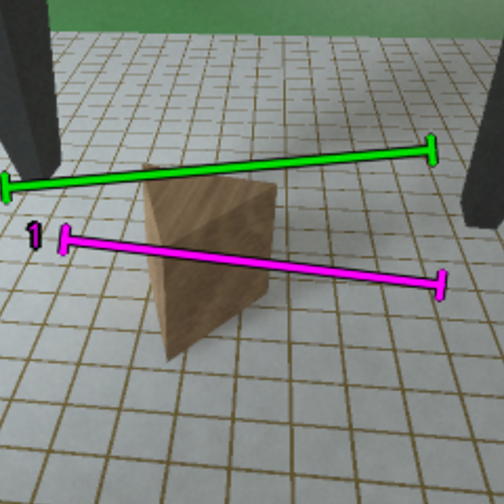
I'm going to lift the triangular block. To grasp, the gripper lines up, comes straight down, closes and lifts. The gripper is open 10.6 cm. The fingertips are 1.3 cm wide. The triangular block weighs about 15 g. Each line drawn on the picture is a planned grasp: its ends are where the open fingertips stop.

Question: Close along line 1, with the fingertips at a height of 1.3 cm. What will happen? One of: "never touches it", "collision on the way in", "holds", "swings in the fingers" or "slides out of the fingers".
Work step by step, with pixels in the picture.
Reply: Open fingertips: [64, 239] and [440, 285]
Way in: clear.
The fingers overlap it by 2.4 cm from their tips.
Width at the pads: 3.5 cm
Once gripped, the pads press on it about 5° from head-on.
Weight: about 15 g
Center of mass: [194, 254], 0.8 cm horizontally from the middle of where it's gripped
The pads can hold that.
Answer: holds
